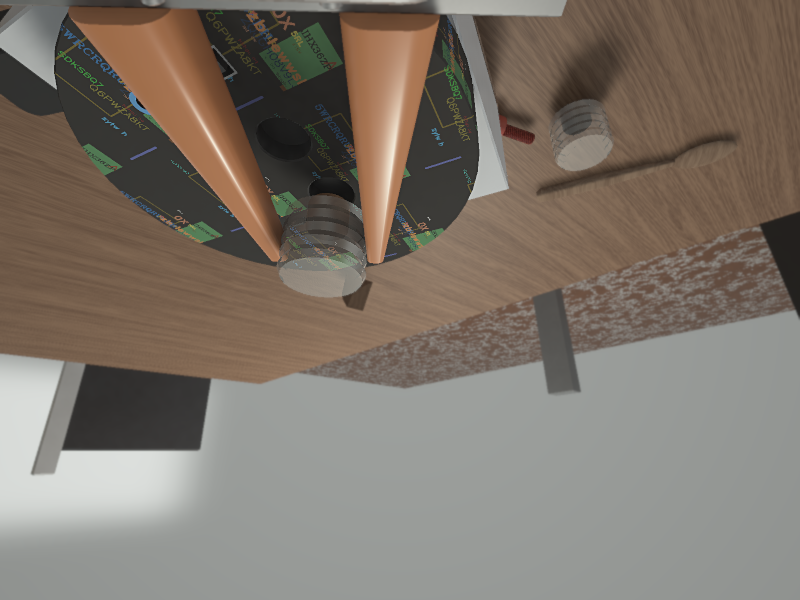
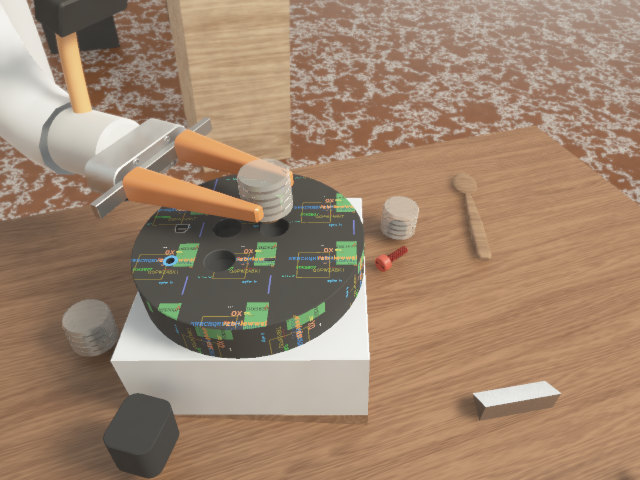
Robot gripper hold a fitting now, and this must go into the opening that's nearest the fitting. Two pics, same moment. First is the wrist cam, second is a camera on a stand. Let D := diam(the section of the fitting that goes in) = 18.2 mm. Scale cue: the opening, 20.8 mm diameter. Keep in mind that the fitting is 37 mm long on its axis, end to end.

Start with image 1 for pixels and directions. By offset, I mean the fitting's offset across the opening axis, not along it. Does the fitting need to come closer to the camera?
No.
